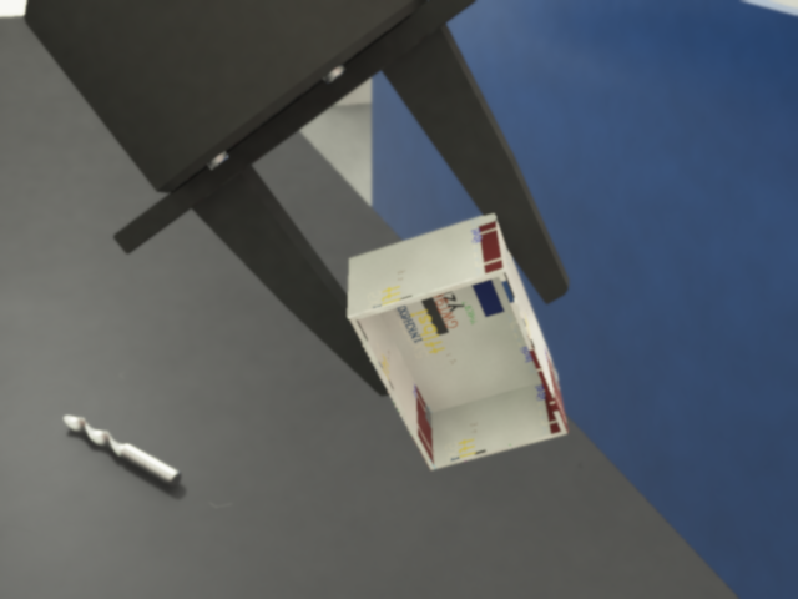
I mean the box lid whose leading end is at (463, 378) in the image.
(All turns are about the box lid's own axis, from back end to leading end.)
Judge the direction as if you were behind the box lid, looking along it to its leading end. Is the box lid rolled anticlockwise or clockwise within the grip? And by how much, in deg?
Anticlockwise, 17 degrees
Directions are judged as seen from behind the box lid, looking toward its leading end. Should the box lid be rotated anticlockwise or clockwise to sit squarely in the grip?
Clockwise
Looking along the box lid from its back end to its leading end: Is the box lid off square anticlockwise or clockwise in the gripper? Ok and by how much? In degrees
Anticlockwise, 17 degrees
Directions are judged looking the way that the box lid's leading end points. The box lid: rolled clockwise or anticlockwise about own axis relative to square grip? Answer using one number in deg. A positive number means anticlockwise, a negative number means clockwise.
17
